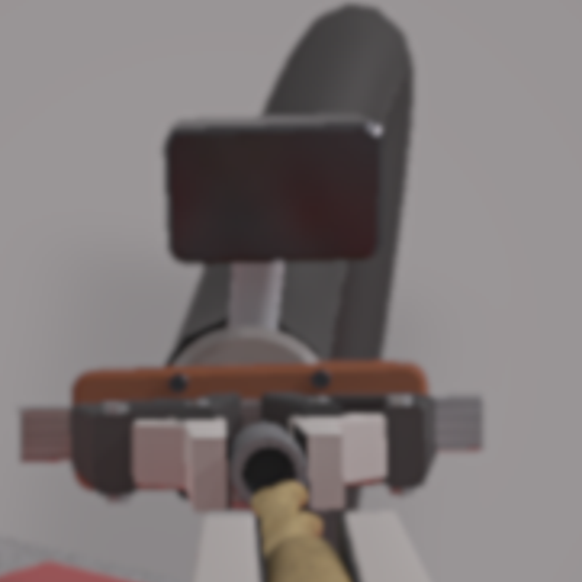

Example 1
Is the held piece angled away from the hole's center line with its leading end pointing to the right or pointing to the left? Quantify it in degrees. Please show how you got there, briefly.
Leading end at (279, 500)
30 mm back along its center line: (296, 556)
If it were straight, that would be at (295, 542)
The difference has a component of 1.4 px to the right
At about 9.85 px/mm, that's 1.4 / 9.85 = 0.1 mm
Its rear end leans asin(0.1 / 30) = 0° that way
Final answer: 0°
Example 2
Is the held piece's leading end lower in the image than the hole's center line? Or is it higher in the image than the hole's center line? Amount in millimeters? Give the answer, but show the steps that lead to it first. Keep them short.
Leading end at (279, 500), hole at (269, 473)
Gap along the axis ≈ 11.2 mm
Pushed straight in, it lands at (275, 488)
Its miss has a component of 15.1 px toward the bottom of the picture
Scale that way ≈ 7.06 px/mm
Offset = 15.1 / 7.06 = 2.1 mm
Final answer: lower, 2.1 mm
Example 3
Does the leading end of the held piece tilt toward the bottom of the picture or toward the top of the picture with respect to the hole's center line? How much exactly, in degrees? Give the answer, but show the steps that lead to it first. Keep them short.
Leading end at (279, 500)
30 mm back along its center line: (296, 556)
If it were straight, that would be at (295, 542)
The difference has a component of 14.6 px toward the bottom of the picture
At about 9.85 px/mm, that's 14.6 / 9.85 = 1.5 mm
Its rear end leans asin(1.5 / 30) = 3° that way, so its leading end points toward the top of the picture
Final answer: up, 3°
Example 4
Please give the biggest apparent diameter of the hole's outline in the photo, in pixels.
55 px
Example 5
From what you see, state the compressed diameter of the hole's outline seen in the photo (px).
55 px
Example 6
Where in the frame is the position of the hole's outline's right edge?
(296, 473)
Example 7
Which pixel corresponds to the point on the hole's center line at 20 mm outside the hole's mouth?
(276, 492)
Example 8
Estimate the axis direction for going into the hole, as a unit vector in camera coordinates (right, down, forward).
[0.00, 0.00, 1.00]
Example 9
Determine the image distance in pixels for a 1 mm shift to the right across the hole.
7.1
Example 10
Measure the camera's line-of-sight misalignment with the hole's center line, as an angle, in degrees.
7°
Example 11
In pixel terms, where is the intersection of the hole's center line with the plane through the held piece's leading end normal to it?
(272, 483)
